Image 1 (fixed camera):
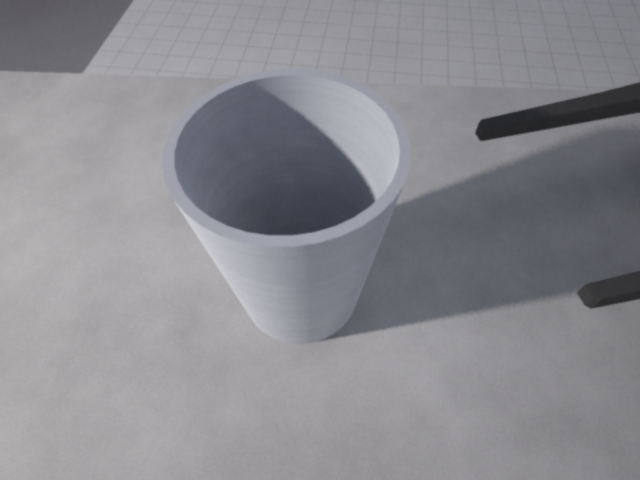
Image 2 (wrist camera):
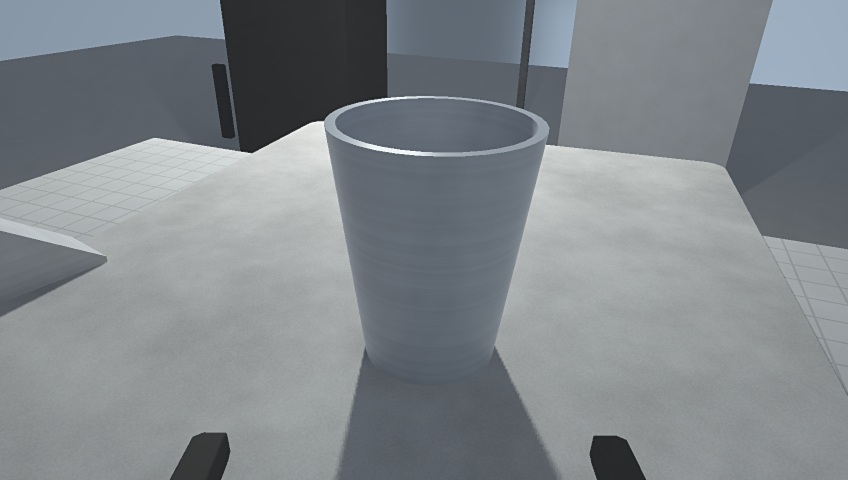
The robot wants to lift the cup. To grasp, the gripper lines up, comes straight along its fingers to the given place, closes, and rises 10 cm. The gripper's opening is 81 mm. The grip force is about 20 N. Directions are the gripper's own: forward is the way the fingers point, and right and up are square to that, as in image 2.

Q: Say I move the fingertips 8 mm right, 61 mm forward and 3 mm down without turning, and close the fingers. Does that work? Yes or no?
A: No

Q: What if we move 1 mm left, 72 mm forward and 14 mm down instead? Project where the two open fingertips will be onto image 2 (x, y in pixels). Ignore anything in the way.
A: [293, 310] and [523, 313]

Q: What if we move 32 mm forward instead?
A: [263, 351] and [557, 354]

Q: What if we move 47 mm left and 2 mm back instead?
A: [5, 448] and [379, 451]

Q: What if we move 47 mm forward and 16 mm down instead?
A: [282, 360] and [540, 363]

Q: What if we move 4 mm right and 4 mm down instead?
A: [248, 454] and [605, 457]
